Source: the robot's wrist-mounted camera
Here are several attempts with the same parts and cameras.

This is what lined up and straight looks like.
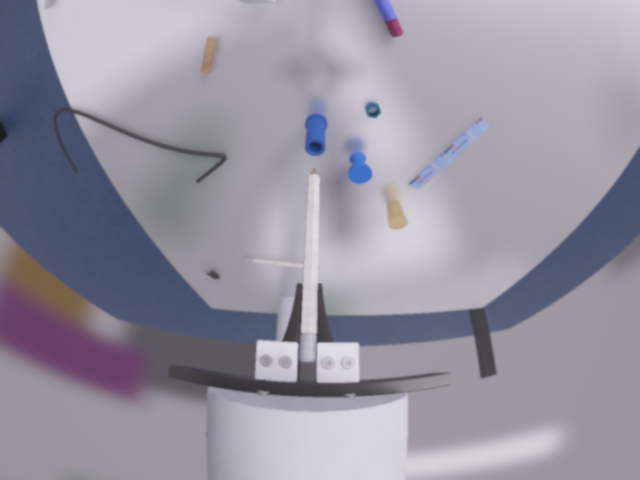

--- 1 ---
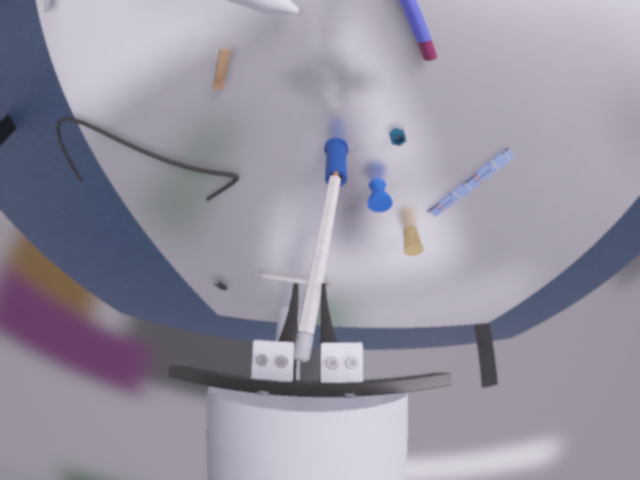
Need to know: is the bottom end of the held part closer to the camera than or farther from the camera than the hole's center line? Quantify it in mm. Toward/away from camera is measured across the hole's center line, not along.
9 mm closer
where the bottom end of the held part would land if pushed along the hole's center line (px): (336, 169)

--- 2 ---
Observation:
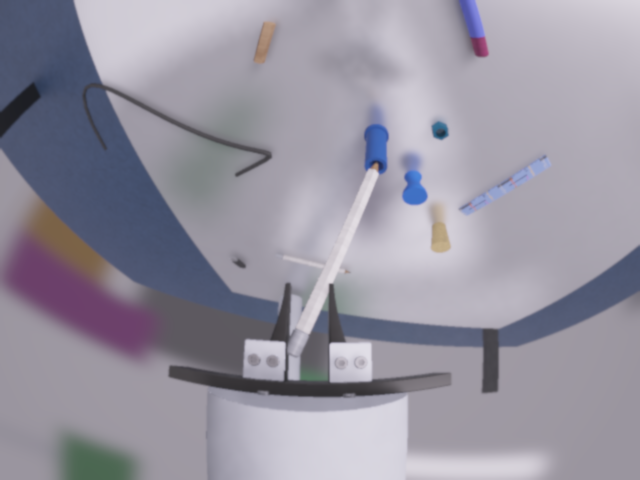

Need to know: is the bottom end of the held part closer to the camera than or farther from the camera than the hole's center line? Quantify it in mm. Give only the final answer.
10 mm closer
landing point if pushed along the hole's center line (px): (377, 155)
